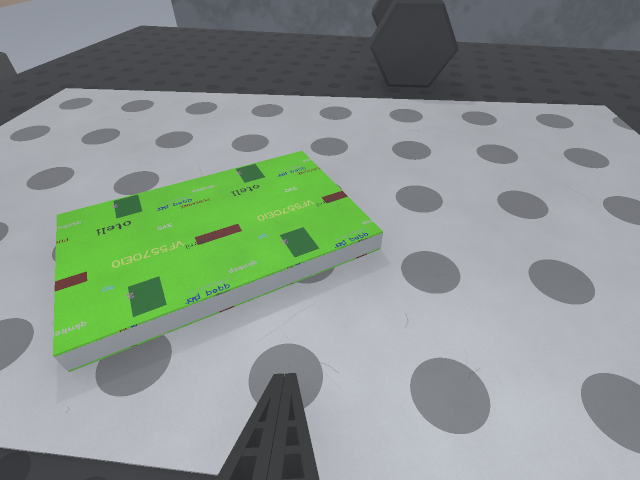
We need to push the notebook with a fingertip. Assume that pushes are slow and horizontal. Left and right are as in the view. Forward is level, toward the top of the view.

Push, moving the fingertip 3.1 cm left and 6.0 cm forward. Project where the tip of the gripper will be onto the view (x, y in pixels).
(226, 257)

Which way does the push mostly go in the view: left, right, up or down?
up

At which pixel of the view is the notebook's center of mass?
(216, 231)

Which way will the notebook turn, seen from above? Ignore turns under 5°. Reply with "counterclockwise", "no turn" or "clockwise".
no turn

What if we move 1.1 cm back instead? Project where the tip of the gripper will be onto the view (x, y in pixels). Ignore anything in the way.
(282, 423)

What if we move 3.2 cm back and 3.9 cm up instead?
(258, 461)

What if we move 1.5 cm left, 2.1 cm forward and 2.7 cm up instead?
(237, 287)
